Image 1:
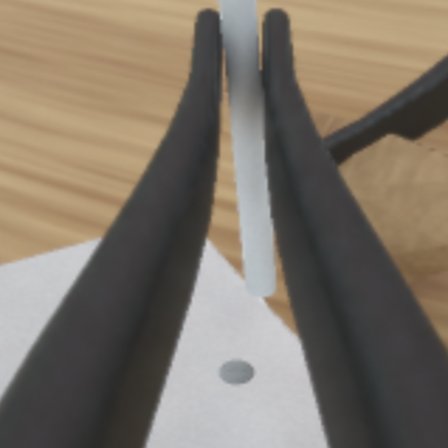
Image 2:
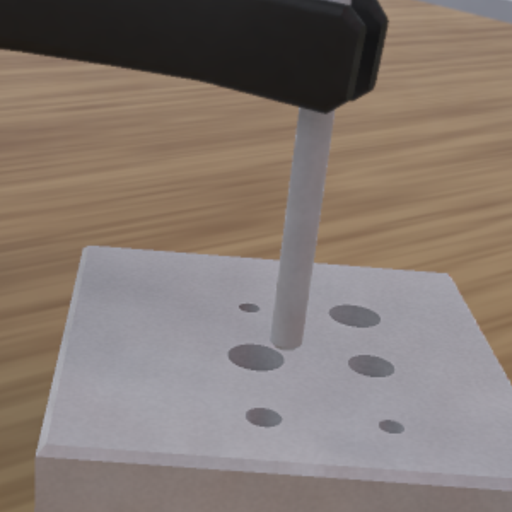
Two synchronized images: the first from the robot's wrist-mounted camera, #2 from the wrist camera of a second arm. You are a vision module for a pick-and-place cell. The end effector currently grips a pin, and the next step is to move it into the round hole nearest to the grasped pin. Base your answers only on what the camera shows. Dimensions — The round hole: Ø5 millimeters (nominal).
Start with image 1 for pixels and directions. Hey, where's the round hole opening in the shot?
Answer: (236, 372)
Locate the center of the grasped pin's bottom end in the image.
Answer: (261, 291)
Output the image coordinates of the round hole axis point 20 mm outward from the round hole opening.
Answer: (238, 263)
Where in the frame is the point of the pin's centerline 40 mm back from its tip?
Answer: (240, 32)
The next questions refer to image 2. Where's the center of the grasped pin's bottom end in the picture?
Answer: (285, 346)
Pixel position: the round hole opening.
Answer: (263, 417)
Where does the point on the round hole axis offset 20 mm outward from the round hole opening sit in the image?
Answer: (283, 281)
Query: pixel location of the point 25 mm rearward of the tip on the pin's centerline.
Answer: (312, 146)
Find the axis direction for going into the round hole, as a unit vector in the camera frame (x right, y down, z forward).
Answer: [-0.08, 0.87, 0.49]
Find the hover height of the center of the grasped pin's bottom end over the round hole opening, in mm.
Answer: 13 mm
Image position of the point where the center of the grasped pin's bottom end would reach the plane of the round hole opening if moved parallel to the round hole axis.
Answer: (272, 433)
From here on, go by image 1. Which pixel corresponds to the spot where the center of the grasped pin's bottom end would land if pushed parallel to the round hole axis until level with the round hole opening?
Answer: (259, 358)
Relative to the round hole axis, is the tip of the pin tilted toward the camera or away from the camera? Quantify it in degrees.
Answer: Away, 3°
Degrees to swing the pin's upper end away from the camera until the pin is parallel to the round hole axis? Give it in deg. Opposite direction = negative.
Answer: 3
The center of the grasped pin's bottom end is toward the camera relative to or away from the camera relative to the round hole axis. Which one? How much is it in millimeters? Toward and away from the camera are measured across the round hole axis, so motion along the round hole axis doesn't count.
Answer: Away, 3 mm
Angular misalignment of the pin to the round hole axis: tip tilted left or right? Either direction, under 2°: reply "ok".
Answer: Right
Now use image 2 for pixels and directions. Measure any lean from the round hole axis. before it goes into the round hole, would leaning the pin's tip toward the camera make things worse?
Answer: yes
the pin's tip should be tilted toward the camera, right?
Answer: no
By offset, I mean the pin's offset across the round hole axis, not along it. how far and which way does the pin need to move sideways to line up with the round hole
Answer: 1 mm left
